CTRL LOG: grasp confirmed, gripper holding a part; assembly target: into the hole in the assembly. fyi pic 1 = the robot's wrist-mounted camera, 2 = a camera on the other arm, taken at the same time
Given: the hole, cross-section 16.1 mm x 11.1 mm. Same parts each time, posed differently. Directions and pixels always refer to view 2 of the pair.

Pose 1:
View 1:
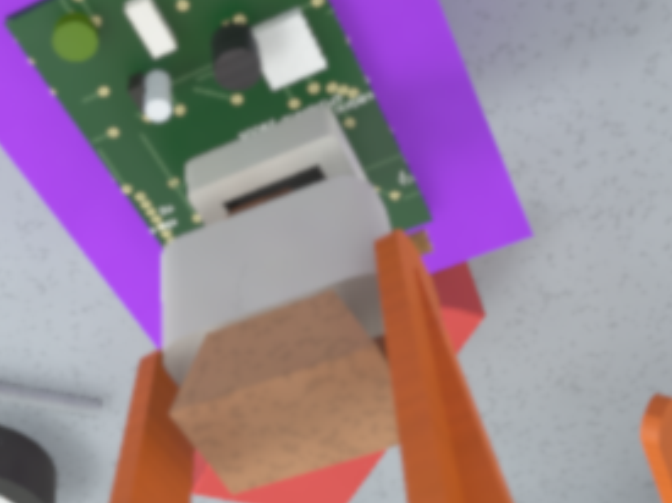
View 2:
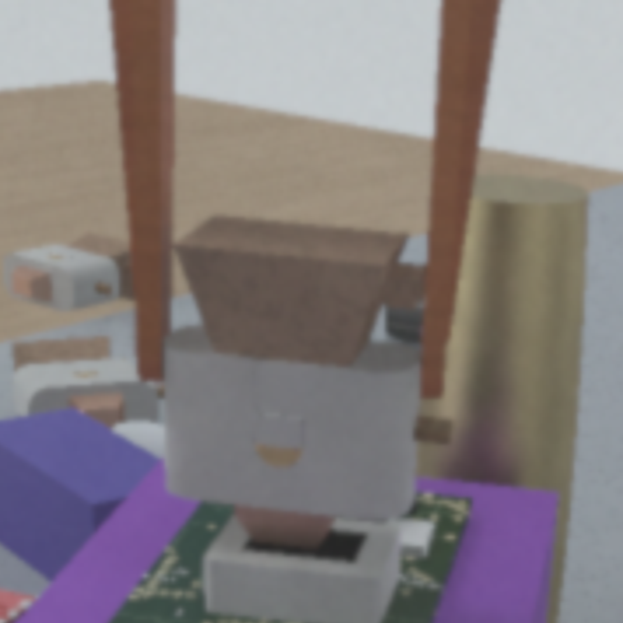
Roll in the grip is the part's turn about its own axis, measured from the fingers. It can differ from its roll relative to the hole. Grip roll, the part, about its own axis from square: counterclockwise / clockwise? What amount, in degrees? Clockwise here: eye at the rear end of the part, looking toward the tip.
clockwise, 9°

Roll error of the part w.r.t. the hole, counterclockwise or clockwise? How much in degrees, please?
clockwise, 1°

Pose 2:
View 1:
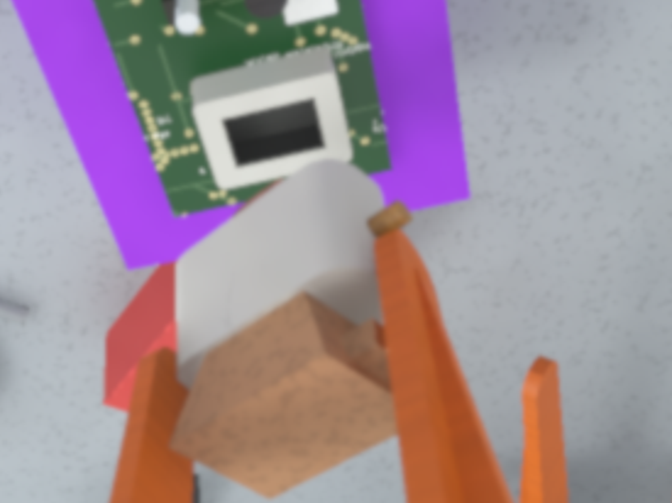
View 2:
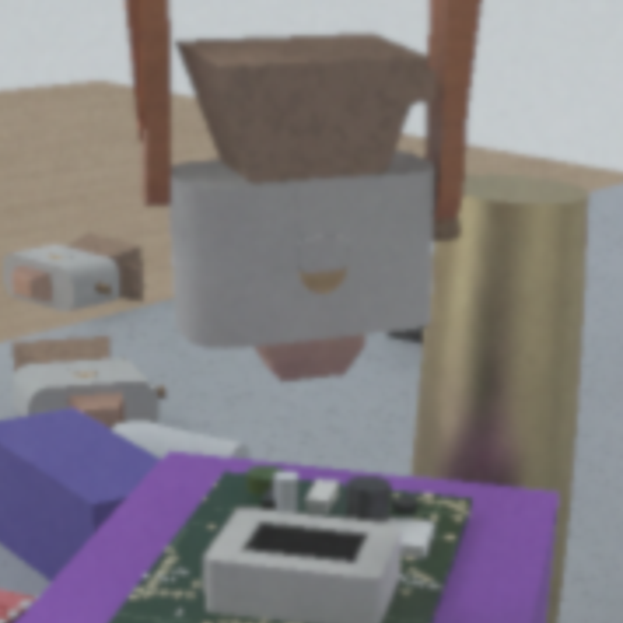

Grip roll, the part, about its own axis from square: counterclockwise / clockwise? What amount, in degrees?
counterclockwise, 12°

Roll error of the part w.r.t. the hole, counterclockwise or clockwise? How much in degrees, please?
counterclockwise, 32°

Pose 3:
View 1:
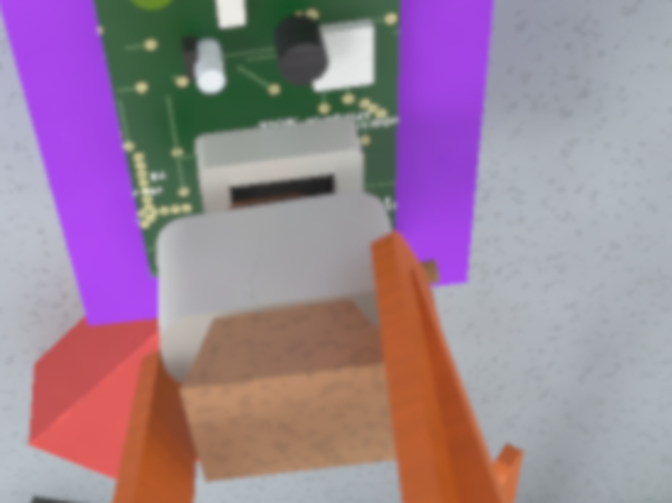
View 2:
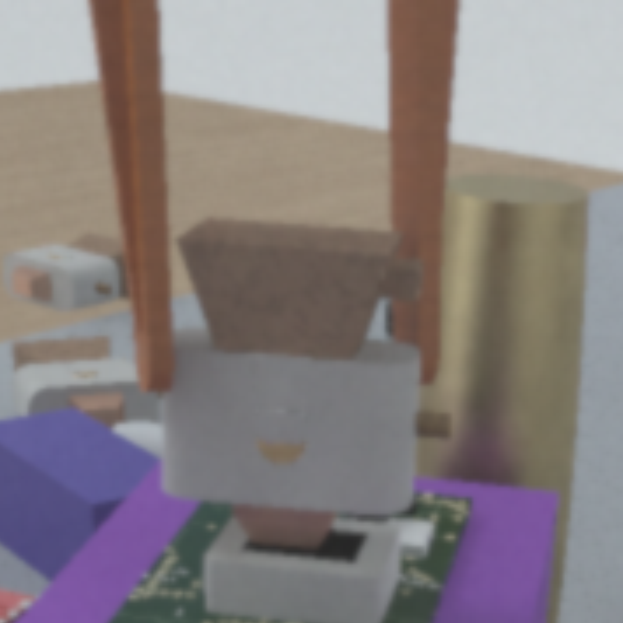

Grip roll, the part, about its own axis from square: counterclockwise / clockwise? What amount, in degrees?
clockwise, 25°

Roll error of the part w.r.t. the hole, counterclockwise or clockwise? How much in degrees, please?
counterclockwise, 3°

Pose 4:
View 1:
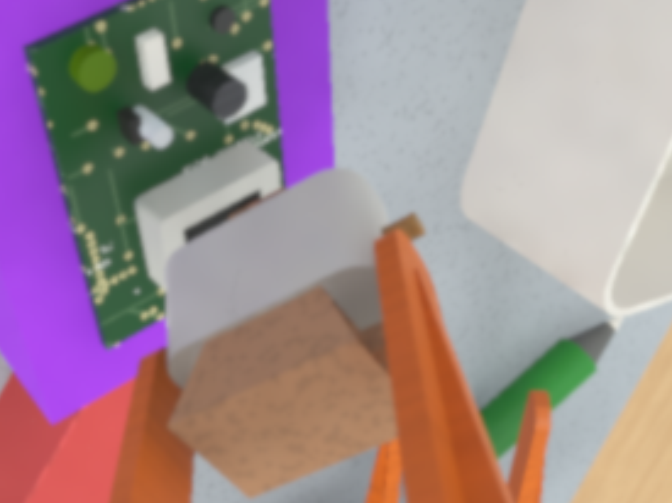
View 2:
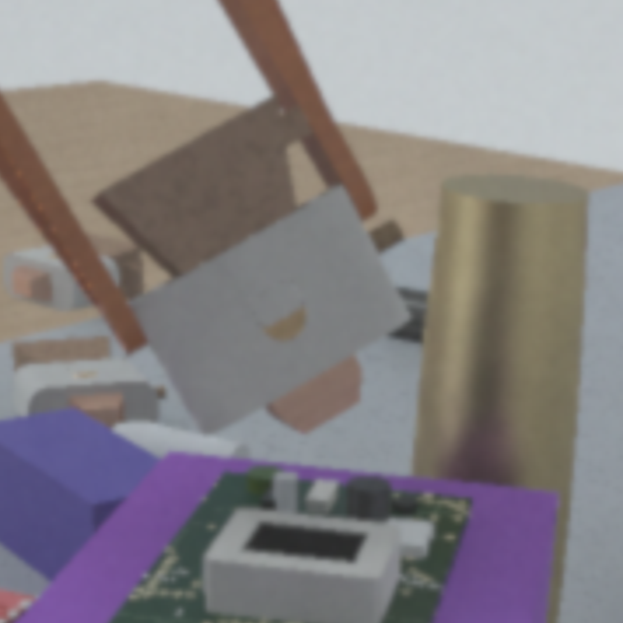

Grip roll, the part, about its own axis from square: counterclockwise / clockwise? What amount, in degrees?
0°

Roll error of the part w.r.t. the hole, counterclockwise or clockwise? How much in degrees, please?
counterclockwise, 28°
